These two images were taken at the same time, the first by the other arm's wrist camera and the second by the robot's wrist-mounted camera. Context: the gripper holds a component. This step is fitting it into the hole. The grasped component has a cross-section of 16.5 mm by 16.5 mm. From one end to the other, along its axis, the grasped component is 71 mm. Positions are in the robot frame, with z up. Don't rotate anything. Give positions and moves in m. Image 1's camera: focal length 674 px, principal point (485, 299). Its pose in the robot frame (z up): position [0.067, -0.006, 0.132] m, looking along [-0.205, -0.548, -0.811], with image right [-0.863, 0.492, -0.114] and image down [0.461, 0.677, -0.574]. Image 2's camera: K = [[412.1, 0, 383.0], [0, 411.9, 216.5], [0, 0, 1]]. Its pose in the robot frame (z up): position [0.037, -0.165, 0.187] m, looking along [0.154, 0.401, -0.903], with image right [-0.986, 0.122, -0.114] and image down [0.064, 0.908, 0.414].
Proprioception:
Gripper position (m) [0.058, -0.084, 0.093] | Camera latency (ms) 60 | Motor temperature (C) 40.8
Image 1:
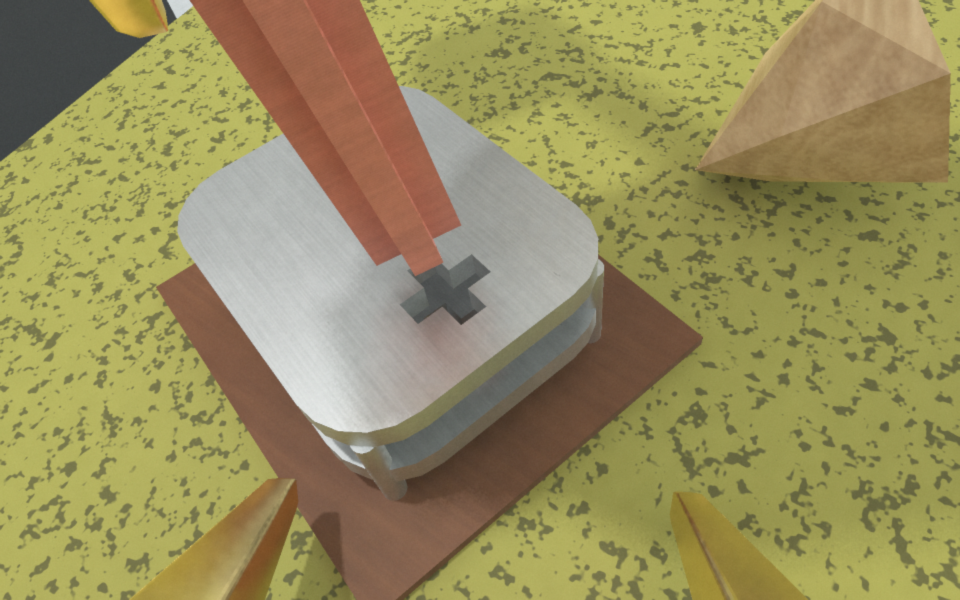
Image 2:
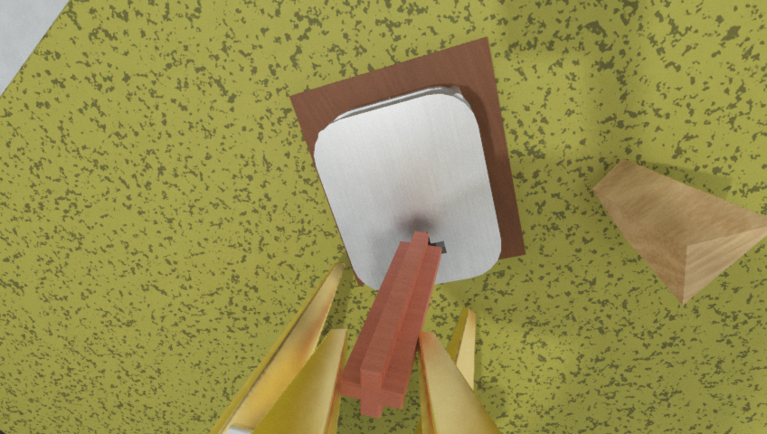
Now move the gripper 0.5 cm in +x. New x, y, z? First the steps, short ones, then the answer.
Now at [0.058, -0.084, 0.093]
Move by [0.005, 0.000, 0.000]
x: 0.058 + 0.005 = 0.063
y: -0.084 + 0.000 = -0.084
z: 0.093 + 0.000 = 0.093
So: [0.063, -0.084, 0.093]
